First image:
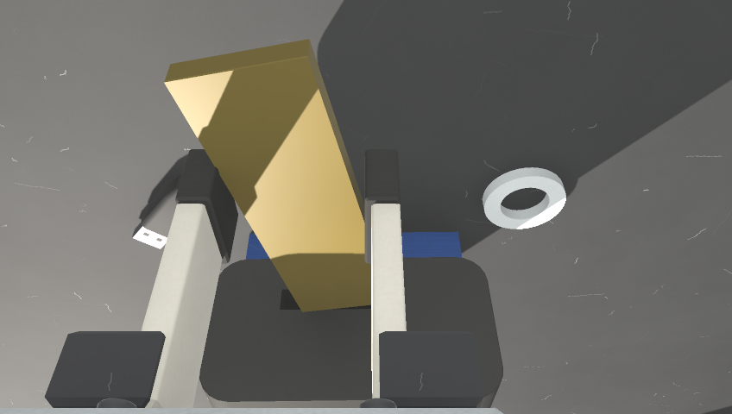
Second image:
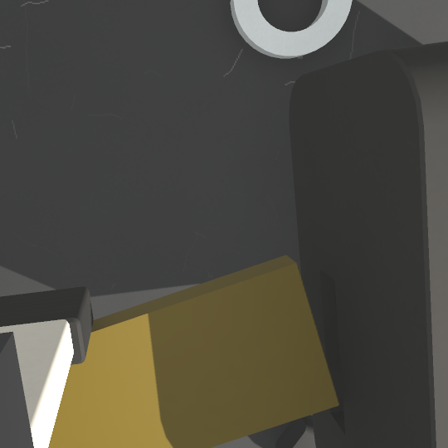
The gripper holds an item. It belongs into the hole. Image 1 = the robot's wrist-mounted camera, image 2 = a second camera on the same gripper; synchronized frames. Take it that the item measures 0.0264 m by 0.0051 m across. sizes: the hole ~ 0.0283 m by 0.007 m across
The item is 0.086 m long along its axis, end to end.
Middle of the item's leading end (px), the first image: (346, 299)
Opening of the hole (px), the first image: (328, 299)
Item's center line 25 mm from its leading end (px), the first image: (324, 252)
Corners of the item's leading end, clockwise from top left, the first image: (303, 296), (391, 287), (392, 303), (302, 312)
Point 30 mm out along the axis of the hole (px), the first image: (322, 237)
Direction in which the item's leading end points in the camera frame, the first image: [0.20, 0.61, 0.76]
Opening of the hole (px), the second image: (332, 350)
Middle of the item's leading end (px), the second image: (313, 329)
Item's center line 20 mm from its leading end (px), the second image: (201, 366)
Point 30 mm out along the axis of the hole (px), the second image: (163, 370)
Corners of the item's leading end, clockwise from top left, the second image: (287, 254), (297, 262), (340, 405), (327, 389)
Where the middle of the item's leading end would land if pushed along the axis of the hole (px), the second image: (336, 326)
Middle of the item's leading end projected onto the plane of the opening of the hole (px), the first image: (347, 306)

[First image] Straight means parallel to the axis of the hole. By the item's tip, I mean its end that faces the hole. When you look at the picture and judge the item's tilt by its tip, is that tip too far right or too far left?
The tip is too far right.

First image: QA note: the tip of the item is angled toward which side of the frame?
Right

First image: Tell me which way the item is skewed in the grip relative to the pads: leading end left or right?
Right

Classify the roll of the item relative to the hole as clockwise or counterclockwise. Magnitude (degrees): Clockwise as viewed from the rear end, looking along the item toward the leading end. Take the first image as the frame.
1° clockwise

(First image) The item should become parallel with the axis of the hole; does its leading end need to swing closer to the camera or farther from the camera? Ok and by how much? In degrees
1° closer

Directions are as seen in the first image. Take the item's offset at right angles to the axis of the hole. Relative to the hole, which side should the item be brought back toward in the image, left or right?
Left

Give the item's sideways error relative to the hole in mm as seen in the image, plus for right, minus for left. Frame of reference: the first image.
+5 mm

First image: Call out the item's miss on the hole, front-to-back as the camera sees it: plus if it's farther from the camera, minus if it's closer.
-3 mm

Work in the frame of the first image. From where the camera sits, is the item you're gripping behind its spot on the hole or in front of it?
In front
